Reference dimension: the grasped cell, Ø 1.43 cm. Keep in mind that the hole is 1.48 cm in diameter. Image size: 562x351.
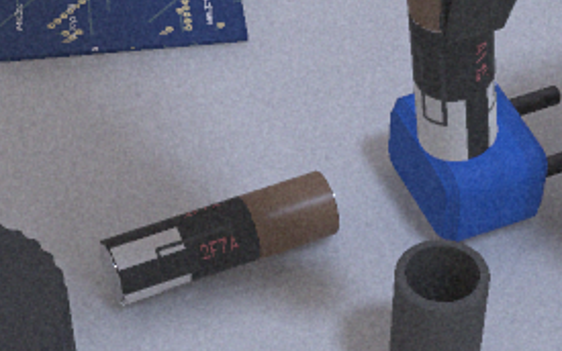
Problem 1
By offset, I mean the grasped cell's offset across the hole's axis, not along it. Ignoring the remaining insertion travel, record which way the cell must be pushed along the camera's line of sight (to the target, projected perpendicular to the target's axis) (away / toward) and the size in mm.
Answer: Toward, 1.6 mm
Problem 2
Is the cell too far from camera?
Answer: Yes
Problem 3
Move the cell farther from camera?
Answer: No
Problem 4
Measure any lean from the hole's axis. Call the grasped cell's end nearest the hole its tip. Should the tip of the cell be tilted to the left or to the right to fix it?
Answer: The tip should be tilted to the left.
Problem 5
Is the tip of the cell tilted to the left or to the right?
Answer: The tip is tilted to the right.
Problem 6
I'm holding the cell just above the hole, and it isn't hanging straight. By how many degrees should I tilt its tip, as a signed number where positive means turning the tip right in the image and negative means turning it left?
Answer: -6°
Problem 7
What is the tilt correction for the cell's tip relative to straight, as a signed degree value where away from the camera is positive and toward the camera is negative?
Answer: -2°
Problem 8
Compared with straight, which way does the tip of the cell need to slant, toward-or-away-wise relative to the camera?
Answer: Toward the camera
